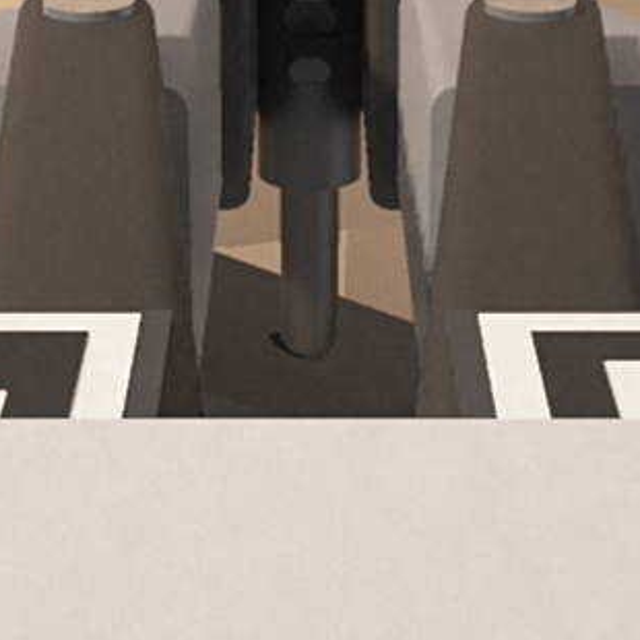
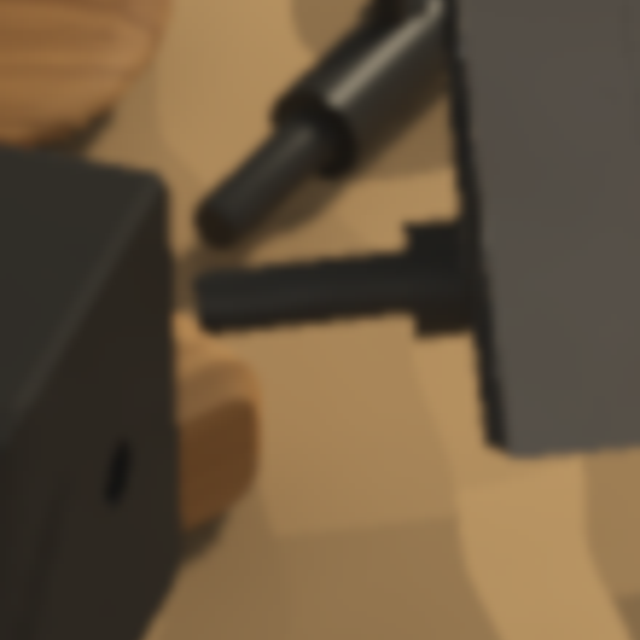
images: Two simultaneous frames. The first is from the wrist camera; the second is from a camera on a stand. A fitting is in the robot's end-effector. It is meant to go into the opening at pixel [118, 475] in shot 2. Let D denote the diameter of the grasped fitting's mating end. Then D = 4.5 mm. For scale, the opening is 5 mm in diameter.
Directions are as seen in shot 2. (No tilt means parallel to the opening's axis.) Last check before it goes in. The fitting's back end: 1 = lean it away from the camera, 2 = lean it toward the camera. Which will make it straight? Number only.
2

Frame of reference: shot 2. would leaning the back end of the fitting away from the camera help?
no

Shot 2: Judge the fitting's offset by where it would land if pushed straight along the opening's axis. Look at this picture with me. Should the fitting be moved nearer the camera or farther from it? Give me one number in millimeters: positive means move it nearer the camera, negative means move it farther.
-8 mm

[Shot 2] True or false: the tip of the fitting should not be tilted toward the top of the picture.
False

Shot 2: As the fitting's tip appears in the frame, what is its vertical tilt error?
Tip tilted down

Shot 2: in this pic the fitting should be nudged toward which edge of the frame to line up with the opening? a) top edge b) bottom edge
b
